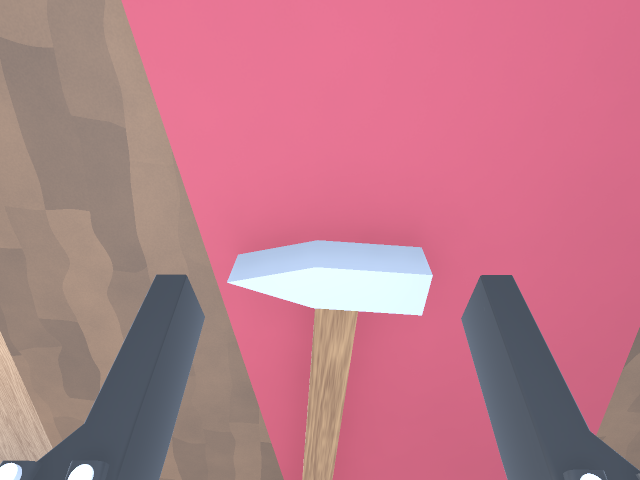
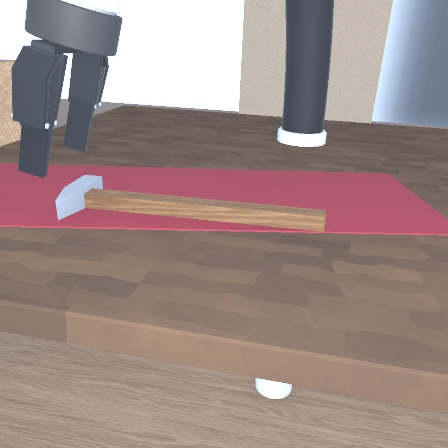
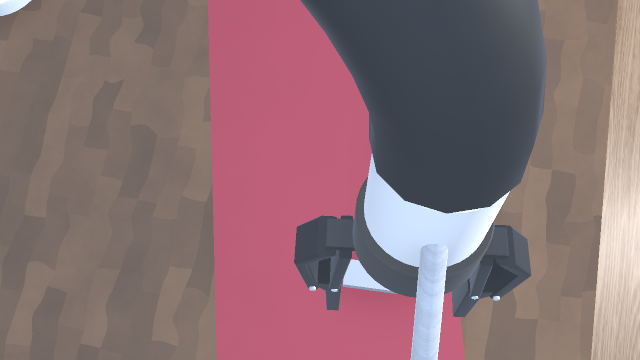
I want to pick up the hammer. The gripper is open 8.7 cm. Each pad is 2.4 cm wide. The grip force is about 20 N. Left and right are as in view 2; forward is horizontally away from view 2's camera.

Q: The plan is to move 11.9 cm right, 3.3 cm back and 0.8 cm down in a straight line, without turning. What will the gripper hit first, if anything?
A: Nothing
